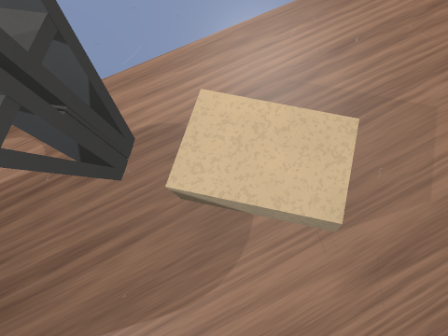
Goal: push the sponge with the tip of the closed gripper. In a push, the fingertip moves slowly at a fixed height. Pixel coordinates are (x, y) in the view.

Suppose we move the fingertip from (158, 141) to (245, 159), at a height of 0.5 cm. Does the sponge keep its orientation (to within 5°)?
Yes.

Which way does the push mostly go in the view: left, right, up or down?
right
